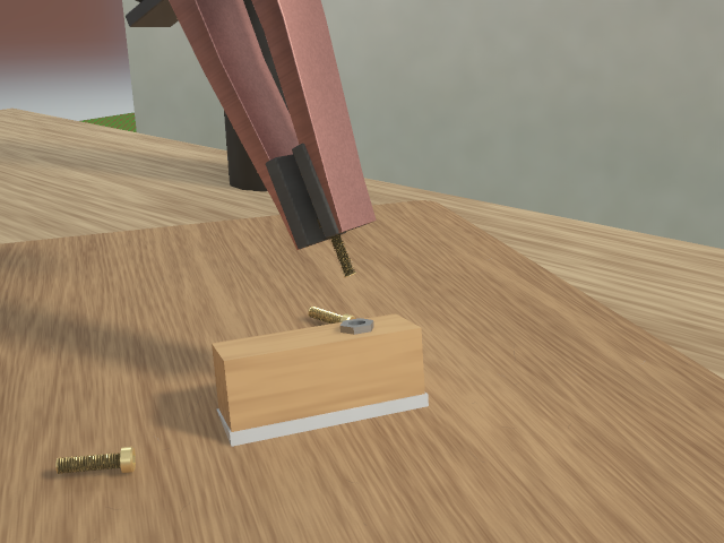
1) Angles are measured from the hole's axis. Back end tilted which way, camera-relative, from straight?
Away from the camera.

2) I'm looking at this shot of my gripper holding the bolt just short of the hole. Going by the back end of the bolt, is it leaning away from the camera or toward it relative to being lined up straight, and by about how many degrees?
Away from the camera, 10°

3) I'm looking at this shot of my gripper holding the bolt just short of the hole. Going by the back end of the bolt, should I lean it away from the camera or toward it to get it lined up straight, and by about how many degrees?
Toward the camera, 10°

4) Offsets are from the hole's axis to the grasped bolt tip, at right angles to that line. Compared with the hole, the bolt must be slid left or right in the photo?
Right

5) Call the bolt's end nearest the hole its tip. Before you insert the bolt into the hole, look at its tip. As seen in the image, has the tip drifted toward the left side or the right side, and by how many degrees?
The right side, 17 degrees

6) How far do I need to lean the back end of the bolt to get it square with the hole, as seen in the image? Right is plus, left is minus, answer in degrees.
17°
